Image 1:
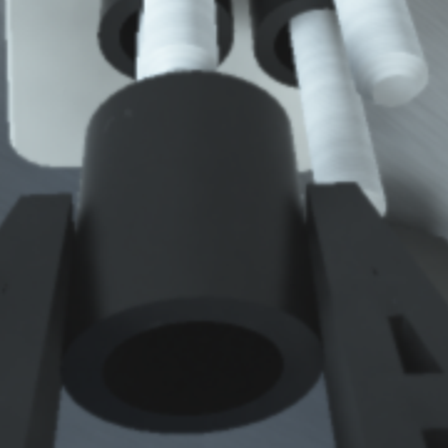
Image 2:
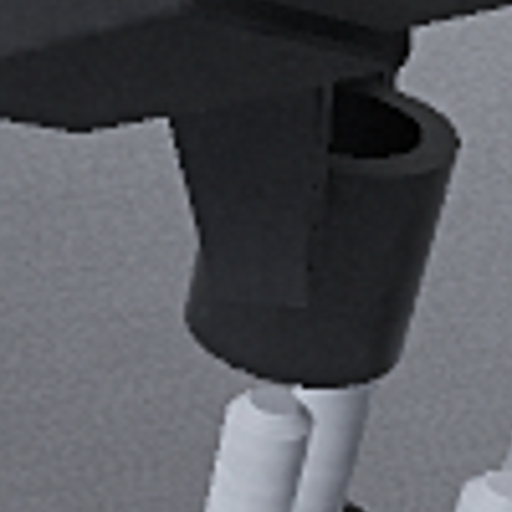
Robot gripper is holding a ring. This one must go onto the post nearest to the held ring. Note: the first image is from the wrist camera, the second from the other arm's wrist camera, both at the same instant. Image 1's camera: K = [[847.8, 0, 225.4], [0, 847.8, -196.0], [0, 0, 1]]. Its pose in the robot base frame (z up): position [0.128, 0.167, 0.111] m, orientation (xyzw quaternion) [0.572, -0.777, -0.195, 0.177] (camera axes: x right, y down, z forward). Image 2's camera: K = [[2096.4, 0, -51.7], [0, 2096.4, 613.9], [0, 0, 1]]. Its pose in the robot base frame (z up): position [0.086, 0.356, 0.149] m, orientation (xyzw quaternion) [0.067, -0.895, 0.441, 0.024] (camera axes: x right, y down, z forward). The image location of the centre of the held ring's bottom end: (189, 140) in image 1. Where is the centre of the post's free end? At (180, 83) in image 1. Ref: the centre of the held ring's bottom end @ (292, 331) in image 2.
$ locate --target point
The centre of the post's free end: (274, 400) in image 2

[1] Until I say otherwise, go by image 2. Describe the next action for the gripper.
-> It's lined up and straight, so guide it straight on.
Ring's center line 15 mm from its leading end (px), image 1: (192, 297)
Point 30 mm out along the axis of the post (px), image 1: (182, 409)
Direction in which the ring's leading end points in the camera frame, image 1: [-0.05, -0.51, 0.86]
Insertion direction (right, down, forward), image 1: [-0.05, -0.51, 0.86]
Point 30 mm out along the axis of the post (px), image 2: (345, 95)
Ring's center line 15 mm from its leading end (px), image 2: (328, 180)
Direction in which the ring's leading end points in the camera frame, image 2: [-0.11, 0.78, 0.61]
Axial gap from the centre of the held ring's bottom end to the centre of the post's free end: 6.9 mm
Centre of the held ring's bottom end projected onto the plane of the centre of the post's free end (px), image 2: (277, 396)
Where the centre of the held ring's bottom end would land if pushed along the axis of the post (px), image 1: (188, 83)

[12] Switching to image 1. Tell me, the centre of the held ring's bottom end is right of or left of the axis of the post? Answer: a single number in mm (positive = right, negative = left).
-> 0.9

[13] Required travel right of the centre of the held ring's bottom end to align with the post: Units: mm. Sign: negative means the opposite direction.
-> -0.9
